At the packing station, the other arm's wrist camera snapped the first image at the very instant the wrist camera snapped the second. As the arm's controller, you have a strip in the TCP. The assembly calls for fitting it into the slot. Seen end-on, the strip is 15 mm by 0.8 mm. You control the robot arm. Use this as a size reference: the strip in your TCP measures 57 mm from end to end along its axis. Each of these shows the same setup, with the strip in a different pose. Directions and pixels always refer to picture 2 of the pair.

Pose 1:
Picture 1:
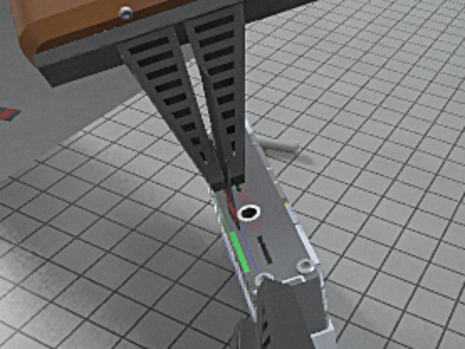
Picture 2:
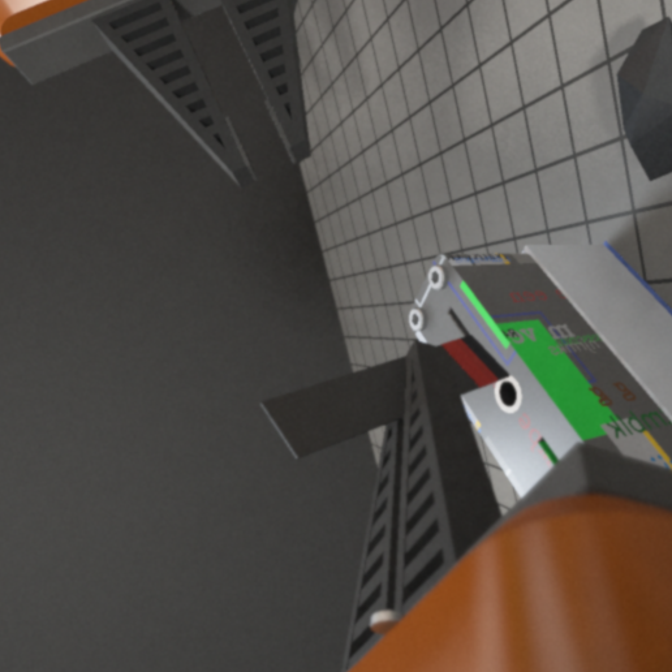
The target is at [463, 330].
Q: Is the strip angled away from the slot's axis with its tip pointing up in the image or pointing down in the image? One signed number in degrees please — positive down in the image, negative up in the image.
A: -9

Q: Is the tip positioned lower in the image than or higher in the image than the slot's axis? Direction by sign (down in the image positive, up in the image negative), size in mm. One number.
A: 7

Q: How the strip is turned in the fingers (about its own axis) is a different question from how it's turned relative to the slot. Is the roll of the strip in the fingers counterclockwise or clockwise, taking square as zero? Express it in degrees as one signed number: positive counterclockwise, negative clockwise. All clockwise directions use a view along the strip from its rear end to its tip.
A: 7

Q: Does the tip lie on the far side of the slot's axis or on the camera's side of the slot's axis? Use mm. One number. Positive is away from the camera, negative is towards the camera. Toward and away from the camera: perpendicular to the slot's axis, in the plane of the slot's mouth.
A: -15

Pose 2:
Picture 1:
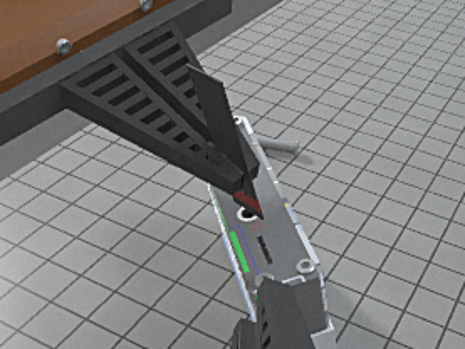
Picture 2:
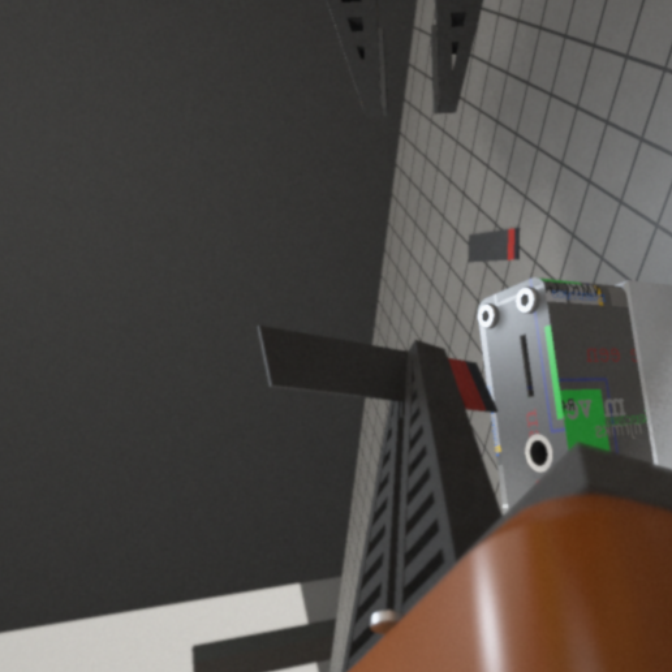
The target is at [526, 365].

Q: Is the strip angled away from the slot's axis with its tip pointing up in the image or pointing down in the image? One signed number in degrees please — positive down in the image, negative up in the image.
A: 7

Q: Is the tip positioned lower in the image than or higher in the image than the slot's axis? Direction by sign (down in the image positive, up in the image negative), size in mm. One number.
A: 5

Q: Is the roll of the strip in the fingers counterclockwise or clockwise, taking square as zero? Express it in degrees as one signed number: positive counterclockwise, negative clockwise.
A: 0

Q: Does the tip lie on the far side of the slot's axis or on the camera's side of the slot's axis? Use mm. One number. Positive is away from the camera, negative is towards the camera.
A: -2

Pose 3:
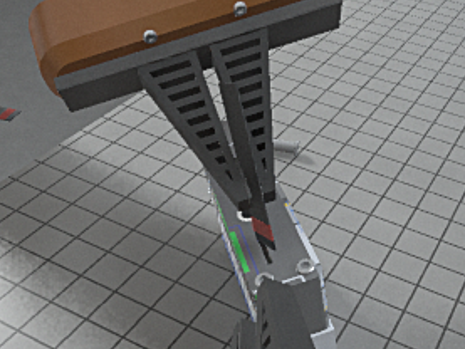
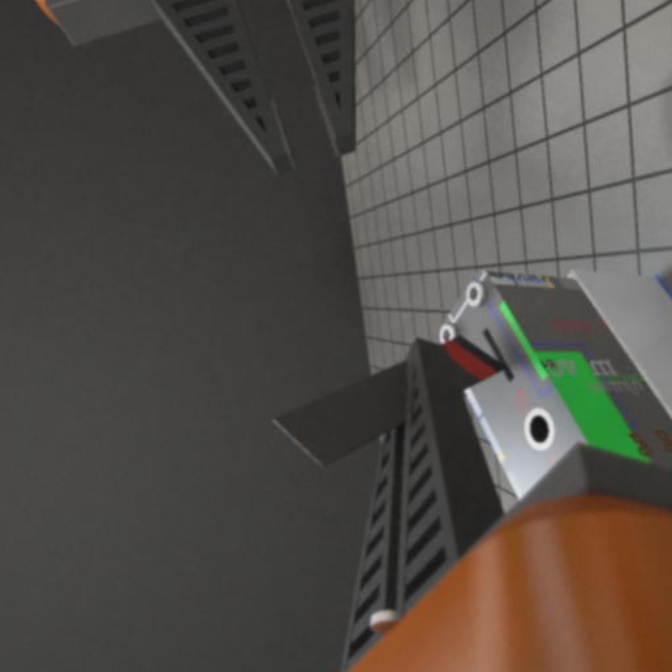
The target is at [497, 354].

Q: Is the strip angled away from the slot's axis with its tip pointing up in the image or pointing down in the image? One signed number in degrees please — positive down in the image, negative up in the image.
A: -17

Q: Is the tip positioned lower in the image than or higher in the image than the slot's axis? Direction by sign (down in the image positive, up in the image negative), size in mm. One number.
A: -1

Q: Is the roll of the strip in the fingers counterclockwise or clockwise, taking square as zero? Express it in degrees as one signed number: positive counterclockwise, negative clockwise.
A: 15

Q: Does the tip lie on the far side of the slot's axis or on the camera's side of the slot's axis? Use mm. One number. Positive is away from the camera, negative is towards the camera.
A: 2

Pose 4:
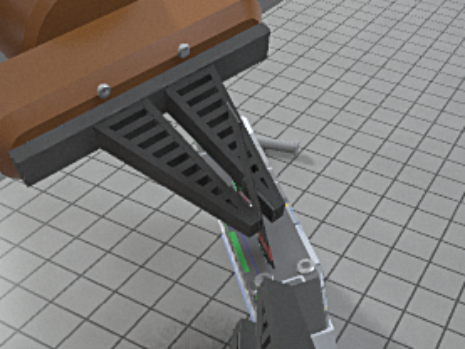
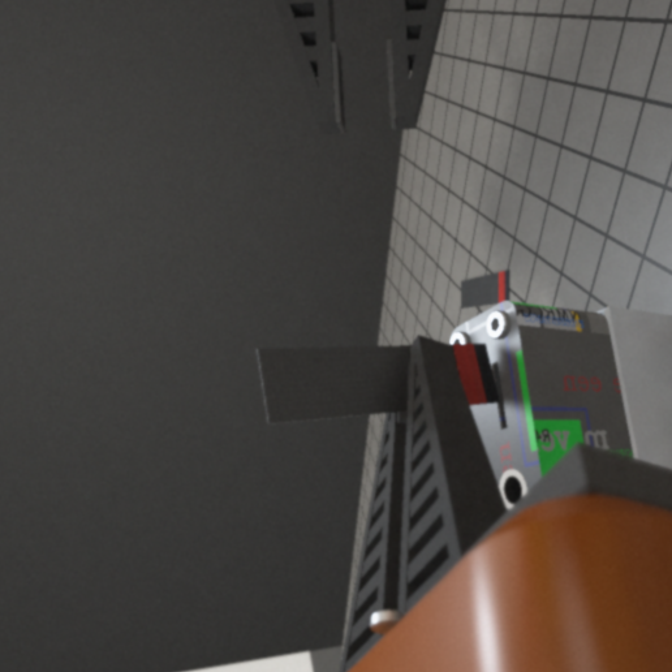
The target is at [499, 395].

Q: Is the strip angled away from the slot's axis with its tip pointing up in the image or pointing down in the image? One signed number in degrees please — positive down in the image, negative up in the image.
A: -5

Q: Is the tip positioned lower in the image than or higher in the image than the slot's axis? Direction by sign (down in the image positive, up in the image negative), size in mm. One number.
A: -5

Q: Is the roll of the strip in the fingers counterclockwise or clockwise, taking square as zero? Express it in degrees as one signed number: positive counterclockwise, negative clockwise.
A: -22

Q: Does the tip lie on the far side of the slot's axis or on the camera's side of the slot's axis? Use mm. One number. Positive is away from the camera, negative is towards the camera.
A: 2

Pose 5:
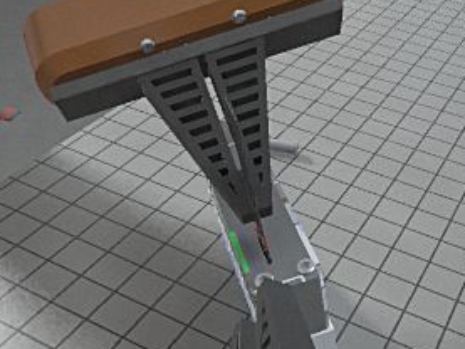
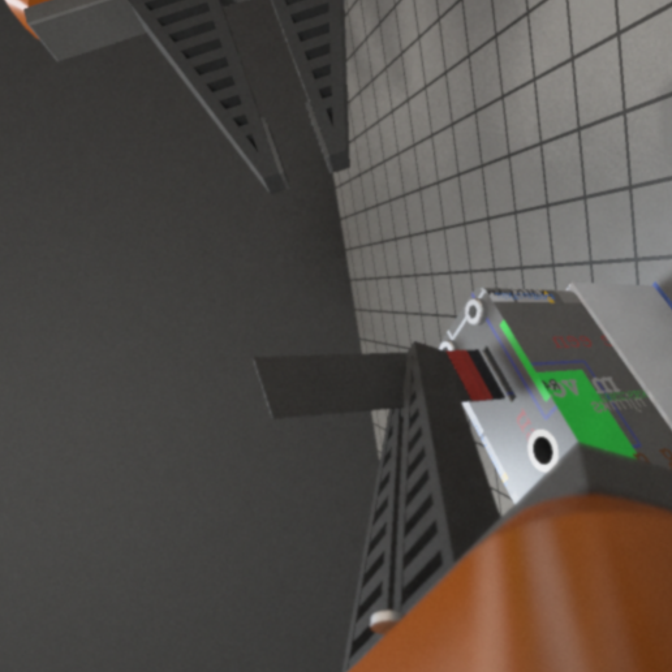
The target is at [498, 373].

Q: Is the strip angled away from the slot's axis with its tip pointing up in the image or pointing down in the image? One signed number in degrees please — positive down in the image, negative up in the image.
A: 0

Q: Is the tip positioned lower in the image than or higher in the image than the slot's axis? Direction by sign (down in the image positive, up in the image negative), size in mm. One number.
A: 0

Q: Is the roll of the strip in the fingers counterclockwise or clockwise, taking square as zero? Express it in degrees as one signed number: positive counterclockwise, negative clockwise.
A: 0

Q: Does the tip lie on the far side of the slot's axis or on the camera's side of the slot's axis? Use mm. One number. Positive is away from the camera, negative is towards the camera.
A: 0
